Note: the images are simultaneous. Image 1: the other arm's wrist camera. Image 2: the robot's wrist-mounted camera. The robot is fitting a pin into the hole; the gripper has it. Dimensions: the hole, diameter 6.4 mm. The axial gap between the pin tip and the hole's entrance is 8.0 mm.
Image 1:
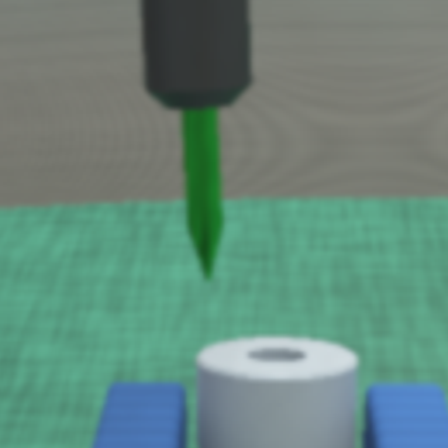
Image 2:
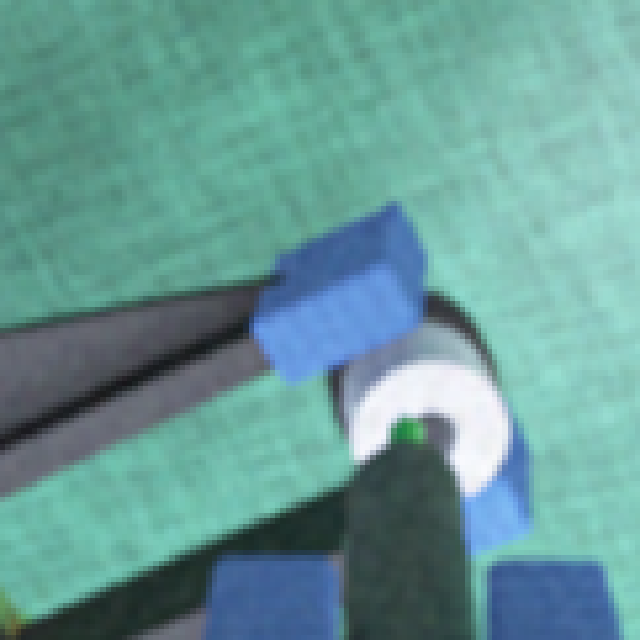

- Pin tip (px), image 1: (208,280)
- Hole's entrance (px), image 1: (277,355)
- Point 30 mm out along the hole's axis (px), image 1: (282,68)
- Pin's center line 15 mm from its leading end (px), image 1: (200,137)
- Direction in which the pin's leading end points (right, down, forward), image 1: [0.02, 0.91, 0.42]
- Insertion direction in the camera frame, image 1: [-0.03, 0.94, 0.33]
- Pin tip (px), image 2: (404,413)
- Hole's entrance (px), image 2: (431,436)
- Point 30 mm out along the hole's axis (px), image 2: (473,559)
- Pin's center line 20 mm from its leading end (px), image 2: (405,492)
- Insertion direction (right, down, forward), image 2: [-0.15, -0.49, 0.86]
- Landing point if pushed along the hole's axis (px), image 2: (395,385)
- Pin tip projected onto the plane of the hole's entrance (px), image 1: (208,356)

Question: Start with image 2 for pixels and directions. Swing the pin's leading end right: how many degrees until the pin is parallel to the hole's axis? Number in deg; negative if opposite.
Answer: -6

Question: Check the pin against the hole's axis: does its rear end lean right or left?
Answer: Left

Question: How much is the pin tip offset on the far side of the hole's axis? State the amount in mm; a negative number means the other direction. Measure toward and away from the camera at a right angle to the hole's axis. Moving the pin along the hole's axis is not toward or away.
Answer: -7

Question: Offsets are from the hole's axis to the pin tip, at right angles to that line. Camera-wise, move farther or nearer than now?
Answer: Farther

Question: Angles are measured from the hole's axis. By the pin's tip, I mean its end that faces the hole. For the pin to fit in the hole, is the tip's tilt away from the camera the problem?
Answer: Yes

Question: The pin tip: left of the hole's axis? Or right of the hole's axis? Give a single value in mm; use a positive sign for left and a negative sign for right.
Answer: 2

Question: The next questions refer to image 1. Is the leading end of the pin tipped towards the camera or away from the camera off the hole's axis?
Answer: Away

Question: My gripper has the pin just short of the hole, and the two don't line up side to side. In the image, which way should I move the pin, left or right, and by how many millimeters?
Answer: Right, 7 mm

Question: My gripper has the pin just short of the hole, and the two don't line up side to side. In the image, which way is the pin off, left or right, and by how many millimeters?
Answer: Left, 7 mm
